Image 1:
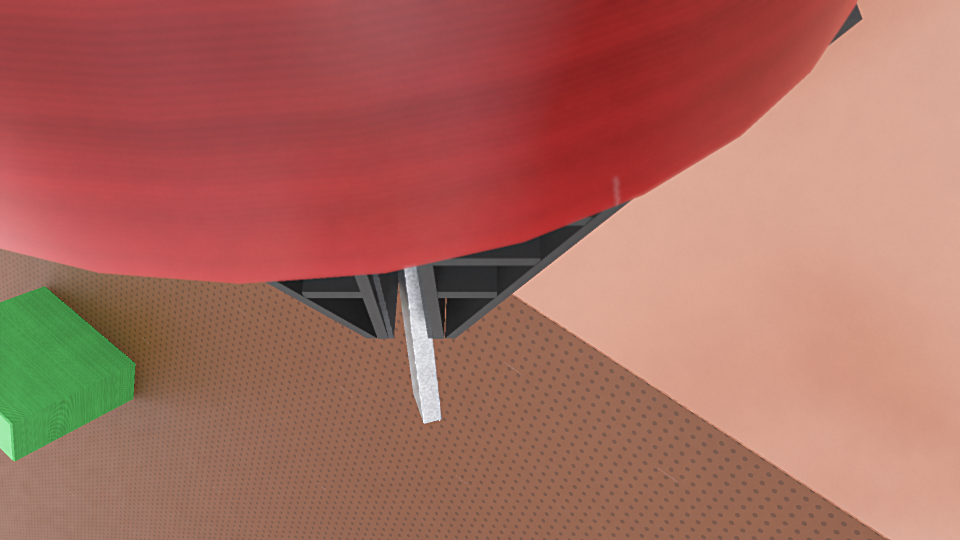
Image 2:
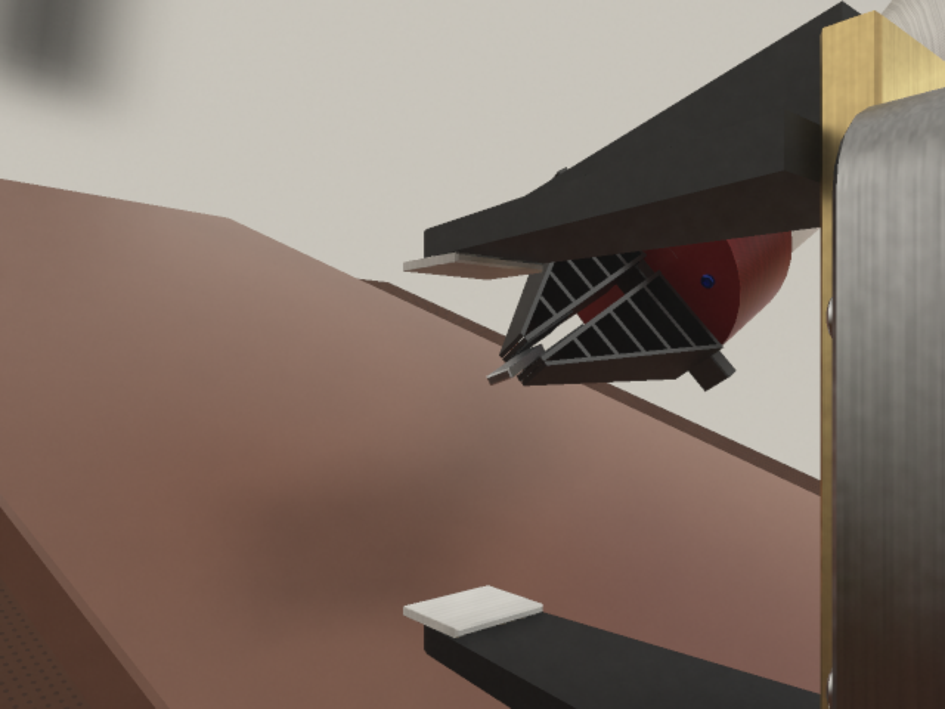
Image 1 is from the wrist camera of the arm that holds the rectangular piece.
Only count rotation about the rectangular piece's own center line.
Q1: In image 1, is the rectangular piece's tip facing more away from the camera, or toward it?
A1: Away

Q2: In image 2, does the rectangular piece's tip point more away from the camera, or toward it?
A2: Toward

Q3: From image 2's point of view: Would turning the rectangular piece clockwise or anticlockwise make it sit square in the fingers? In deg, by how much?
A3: 18° anticlockwise
